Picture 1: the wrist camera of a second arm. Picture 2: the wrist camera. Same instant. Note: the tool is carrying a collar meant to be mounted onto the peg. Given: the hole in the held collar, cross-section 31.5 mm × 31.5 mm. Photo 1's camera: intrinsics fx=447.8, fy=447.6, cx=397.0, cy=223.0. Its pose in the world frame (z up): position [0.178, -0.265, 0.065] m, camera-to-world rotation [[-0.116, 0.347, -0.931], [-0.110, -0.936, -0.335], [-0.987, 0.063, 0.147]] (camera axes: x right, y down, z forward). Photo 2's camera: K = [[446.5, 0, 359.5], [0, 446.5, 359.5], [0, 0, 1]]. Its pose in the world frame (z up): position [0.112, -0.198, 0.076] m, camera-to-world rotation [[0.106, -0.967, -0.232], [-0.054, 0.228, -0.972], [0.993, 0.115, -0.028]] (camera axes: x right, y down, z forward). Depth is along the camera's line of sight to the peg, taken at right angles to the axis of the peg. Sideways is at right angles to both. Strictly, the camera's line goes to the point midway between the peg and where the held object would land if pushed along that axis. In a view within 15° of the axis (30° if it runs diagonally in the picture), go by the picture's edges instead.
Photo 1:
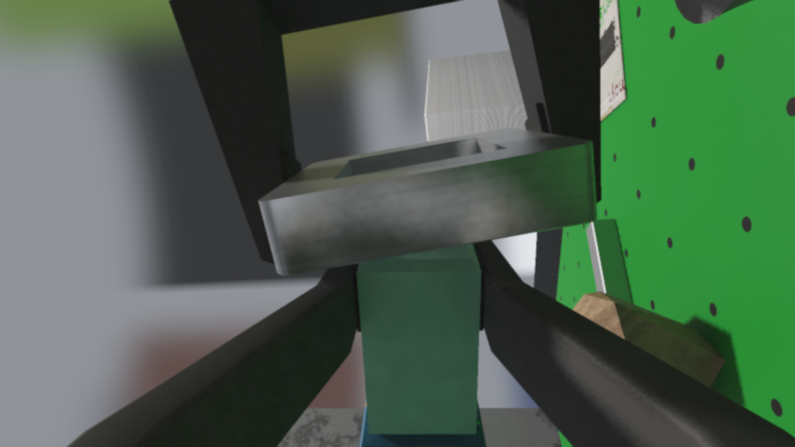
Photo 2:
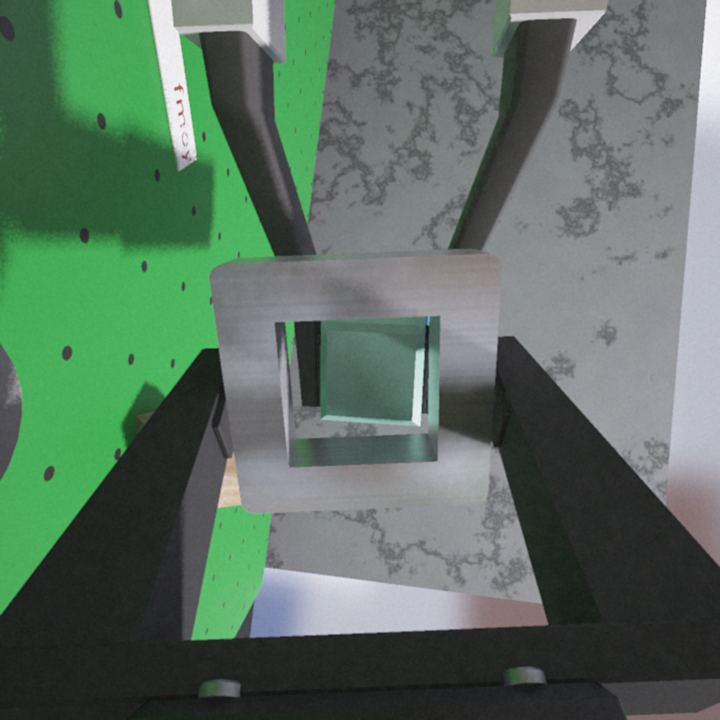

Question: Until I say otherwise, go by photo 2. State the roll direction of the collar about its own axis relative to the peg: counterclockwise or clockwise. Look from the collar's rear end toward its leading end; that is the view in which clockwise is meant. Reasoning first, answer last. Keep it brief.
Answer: Across its leading end, its midline runs from x=241, y=378 to x=477, y=369
Matched to the peg, that would run from x=240, y=372 to x=477, y=375
So it's rolled about 3° counterclockwise
So: counterclockwise

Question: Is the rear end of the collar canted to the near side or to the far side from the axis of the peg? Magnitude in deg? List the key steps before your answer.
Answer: Leading end at x=359, y=374
10 mm back along its center line: x=360, y=390
If it were straight, that would be at x=353, y=386
The difference has a component of 1.5 px to the far side
At about 4.63 px/mm, that's 1.5 / 4.63 = 0.3 mm
Its rear end leans asin(0.3 / 10) = 2° that way, so its leading end points to the near side
So: far side, 2°

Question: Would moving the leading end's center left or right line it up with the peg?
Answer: right

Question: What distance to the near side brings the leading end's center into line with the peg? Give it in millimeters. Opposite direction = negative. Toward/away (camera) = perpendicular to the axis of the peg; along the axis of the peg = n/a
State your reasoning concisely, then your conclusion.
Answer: Photo 2: leading end at x=359, y=374, peg at x=370, y=376
Photo 1: leading end at x=425, y=212, peg at x=417, y=239
Let g be the gap along the axis, d the offset away from photo 2's camera, and s the offset to the right in photo 2
s ≈ -2.5 mm
In photo 2 it looks 0.4 mm out along the axis: 0.27 g + 0.96 d + 0.04 s = 0.4
In photo 1 it looks 5.8 mm out along the axis: 0.93 g + 0.35 d + 0.14 s = 5.8
Solving: g = 7.2 mm, d = -1.5 mm
So: -1.5

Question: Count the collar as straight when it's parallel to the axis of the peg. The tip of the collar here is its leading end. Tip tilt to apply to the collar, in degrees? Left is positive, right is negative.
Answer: -10°
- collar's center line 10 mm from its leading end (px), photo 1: x=417, y=167
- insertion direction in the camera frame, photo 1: [0.04, 0.94, 0.35]
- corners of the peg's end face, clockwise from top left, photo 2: x=326, y=330, x=417, y=334, x=412, y=421, x=326, y=415
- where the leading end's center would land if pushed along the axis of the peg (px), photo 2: x=363, y=366
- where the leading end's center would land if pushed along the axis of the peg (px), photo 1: x=425, y=243

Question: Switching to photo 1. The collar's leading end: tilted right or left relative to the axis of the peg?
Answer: right

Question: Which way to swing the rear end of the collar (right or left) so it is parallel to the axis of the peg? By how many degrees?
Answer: right, 8°
